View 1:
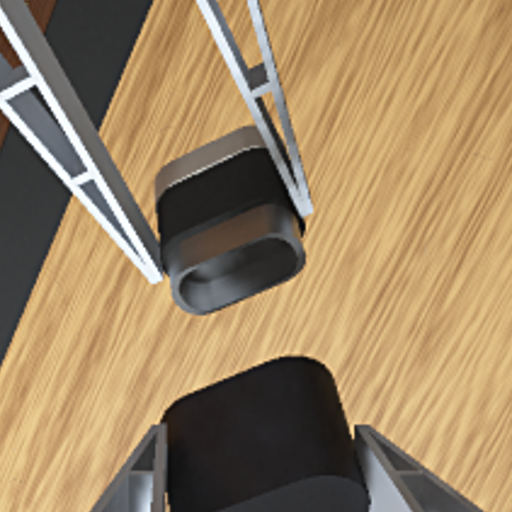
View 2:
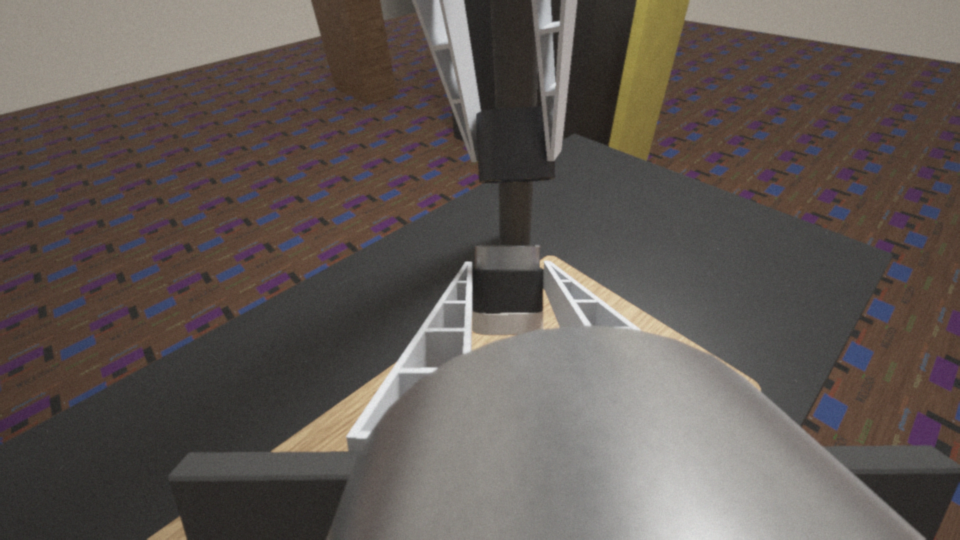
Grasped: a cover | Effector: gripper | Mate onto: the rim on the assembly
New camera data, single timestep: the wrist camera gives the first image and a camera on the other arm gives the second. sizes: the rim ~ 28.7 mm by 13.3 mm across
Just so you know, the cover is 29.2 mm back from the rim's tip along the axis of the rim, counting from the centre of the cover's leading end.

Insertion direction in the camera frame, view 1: [-0.06, -0.72, 0.69]
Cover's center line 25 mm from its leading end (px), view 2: (514, 123)
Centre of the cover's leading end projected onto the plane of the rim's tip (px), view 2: (516, 245)
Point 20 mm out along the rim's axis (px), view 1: (249, 341)
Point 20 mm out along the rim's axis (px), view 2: (507, 200)
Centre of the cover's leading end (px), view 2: (516, 180)
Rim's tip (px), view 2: (507, 246)
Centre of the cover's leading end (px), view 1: (247, 408)
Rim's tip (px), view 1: (237, 275)
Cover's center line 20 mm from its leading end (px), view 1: (263, 487)
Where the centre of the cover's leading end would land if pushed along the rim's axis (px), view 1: (231, 307)
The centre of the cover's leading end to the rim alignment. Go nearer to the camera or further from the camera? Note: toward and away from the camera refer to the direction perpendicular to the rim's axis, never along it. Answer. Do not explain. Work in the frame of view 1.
Nearer
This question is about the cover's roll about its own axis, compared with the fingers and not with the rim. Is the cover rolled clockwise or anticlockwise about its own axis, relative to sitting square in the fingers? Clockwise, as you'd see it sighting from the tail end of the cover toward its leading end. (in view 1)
Anticlockwise
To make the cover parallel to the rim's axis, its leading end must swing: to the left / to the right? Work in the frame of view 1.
Right
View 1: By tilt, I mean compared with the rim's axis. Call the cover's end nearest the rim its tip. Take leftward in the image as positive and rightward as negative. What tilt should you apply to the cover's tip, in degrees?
-2°
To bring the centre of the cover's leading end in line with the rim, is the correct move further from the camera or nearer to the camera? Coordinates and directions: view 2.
Nearer
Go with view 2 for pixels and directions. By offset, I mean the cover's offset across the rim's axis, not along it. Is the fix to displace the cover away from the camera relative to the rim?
No
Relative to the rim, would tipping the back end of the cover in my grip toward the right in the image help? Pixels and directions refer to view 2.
Yes
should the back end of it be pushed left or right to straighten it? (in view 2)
right
